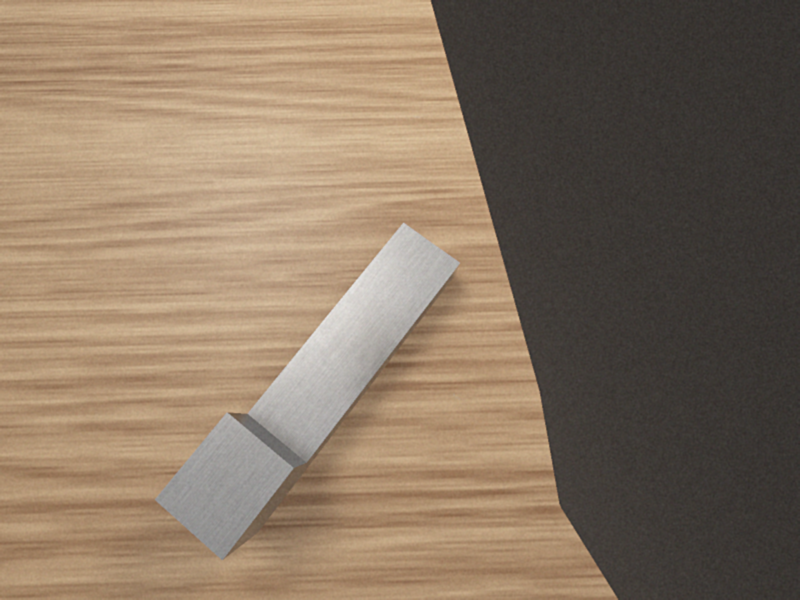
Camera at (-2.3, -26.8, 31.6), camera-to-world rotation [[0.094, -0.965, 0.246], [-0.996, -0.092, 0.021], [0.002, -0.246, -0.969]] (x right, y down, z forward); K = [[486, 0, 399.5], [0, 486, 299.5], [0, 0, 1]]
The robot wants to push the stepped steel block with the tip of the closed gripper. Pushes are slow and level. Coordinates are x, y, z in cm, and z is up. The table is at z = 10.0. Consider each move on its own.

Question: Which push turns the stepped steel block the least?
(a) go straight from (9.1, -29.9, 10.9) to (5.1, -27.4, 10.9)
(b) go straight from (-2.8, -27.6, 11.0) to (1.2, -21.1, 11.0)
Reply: (a)
